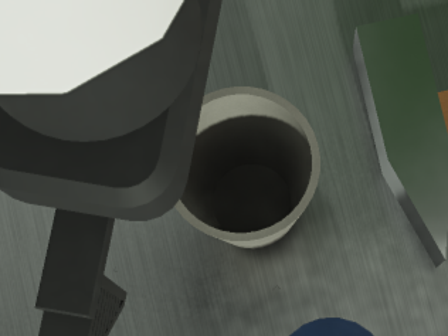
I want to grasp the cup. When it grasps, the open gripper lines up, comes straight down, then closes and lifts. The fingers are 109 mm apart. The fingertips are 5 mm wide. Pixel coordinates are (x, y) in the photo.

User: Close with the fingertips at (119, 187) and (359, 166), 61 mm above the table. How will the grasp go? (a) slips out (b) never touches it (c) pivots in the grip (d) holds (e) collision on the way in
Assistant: d
